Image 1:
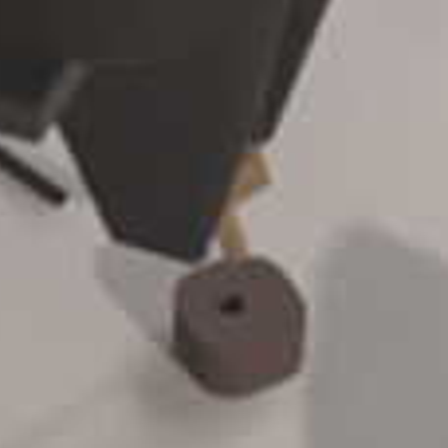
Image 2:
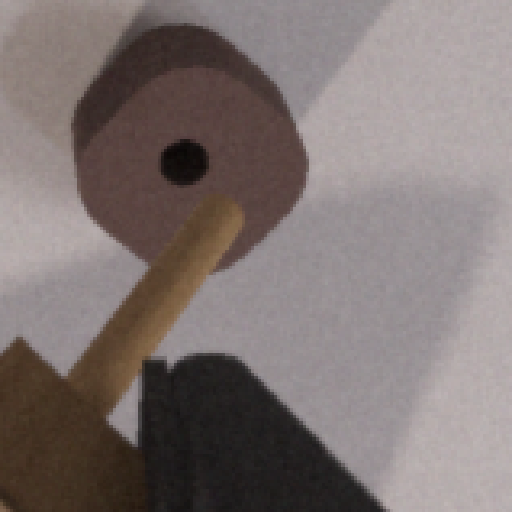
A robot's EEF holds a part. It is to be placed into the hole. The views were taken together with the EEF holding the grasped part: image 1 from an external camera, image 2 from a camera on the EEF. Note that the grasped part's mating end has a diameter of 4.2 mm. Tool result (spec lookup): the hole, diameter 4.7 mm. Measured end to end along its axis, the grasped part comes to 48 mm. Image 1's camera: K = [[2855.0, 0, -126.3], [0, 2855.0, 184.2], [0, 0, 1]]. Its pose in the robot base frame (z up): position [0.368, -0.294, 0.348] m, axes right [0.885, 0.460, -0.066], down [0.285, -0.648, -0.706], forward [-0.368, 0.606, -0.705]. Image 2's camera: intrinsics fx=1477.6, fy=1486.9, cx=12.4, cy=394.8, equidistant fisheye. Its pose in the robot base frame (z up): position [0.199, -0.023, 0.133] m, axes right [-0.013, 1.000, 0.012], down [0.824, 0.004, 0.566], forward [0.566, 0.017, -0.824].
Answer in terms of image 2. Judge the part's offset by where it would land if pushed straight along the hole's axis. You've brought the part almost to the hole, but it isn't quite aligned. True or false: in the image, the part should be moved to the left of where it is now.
True
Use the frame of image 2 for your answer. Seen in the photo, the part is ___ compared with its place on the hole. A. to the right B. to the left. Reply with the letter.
A
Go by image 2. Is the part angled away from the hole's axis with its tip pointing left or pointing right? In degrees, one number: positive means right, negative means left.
26
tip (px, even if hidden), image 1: [235, 251]
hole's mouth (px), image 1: [229, 304]
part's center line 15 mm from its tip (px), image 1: [223, 220]
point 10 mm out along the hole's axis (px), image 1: [231, 260]
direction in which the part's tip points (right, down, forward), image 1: [0.23, 0.33, 0.92]
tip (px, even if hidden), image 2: [221, 213]
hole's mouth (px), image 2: [184, 163]
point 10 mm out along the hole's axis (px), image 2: [197, 213]
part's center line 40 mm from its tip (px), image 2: [17, 489]
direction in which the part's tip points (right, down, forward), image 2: [0.44, -0.54, 0.72]
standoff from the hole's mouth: 10.1 mm
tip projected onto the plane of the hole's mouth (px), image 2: [206, 162]
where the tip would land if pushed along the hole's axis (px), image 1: [233, 294]
